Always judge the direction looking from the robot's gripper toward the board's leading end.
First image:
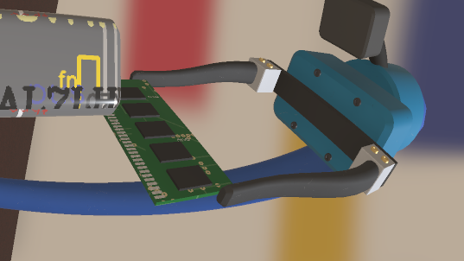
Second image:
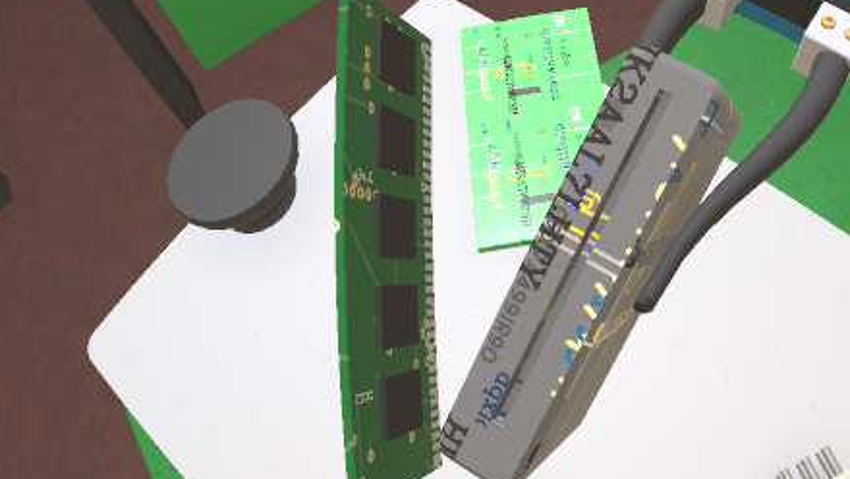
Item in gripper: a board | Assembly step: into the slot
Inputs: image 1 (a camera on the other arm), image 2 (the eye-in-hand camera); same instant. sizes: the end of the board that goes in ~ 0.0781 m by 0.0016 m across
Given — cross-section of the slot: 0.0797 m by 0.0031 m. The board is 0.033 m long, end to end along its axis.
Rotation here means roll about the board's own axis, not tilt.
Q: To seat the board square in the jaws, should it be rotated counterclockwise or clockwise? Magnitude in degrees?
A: 0 degrees

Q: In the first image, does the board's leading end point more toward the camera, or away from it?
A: toward
